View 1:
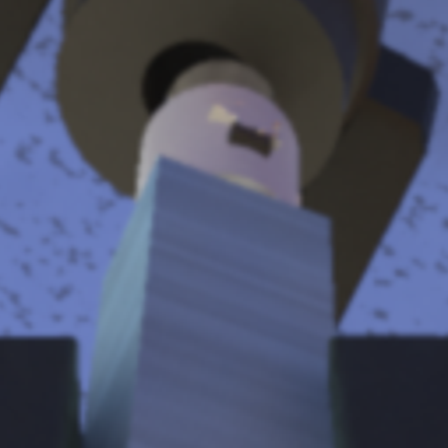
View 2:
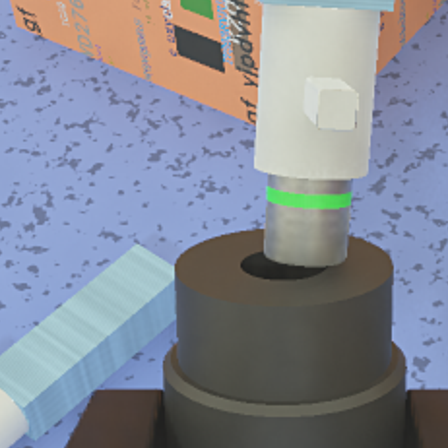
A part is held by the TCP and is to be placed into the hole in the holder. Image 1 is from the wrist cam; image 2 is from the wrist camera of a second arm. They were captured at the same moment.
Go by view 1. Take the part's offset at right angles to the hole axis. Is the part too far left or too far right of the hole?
right
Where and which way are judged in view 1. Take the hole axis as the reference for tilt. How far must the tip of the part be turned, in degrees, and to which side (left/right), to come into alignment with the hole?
5 degrees, right
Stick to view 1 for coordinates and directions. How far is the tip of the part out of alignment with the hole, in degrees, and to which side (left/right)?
5 degrees, left
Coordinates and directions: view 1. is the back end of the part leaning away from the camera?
no
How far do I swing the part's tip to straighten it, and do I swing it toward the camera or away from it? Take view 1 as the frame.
7°, toward the camera
